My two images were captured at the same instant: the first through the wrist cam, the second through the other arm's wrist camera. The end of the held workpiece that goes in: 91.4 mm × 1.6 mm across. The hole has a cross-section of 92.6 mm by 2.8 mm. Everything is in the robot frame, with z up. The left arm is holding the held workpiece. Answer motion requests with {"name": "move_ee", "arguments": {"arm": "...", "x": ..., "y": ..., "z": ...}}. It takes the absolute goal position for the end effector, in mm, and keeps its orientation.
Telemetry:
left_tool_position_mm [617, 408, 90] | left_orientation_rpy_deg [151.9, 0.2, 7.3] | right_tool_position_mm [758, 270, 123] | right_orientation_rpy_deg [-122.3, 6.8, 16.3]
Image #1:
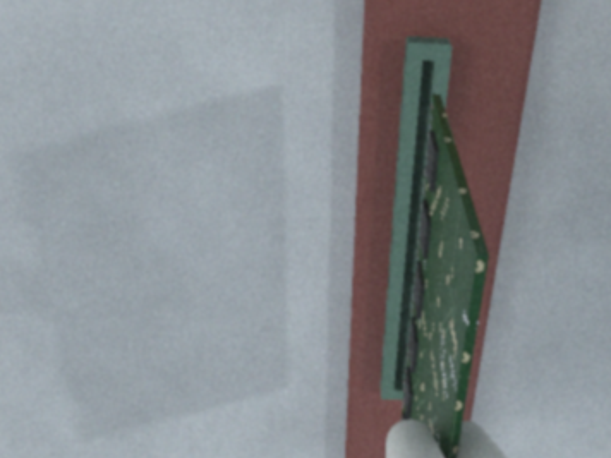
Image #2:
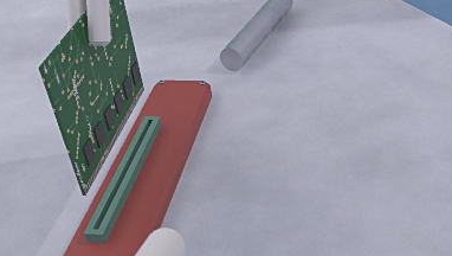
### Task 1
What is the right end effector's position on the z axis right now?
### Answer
123 mm
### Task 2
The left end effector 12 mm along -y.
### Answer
{"name": "move_ee", "arguments": {"arm": "left", "x": 617, "y": 396, "z": 90}}
